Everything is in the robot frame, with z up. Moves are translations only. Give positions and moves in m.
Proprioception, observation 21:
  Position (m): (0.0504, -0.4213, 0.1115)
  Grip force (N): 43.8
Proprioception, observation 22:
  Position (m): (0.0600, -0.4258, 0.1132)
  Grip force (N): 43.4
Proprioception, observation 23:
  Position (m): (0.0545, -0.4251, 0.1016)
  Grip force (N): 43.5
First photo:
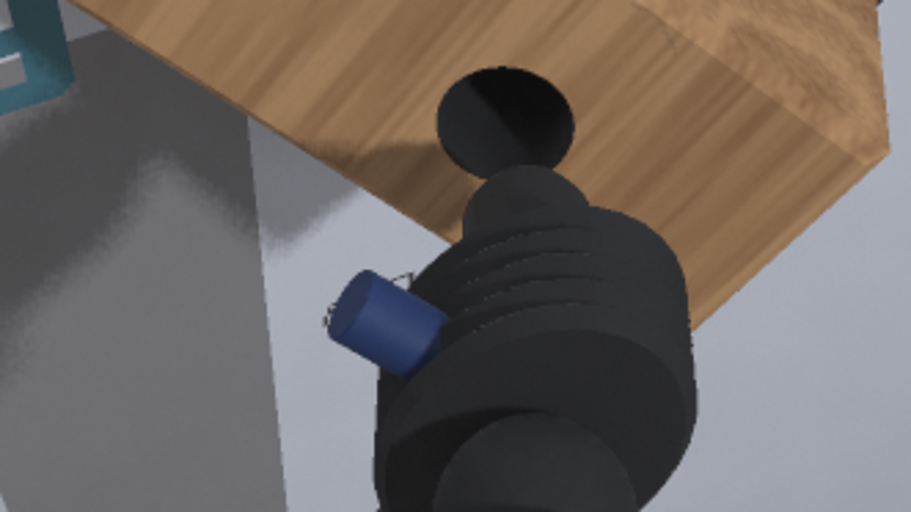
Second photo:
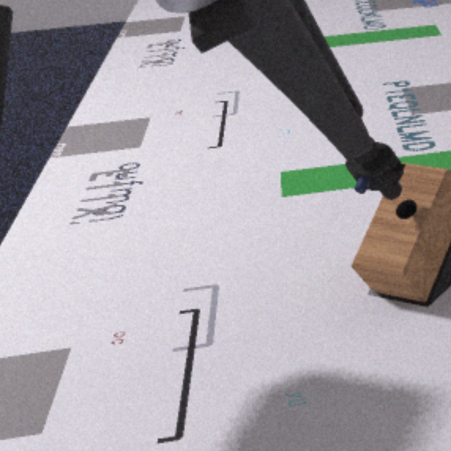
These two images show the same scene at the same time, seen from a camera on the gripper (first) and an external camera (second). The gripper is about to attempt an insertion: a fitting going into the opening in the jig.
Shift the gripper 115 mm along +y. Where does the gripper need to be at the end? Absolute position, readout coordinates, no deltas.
(0.0545, -0.3101, 0.1016)

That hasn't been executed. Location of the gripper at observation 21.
(0.0504, -0.4213, 0.1115)

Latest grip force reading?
43.5 N

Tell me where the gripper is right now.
(0.0545, -0.4251, 0.1016)
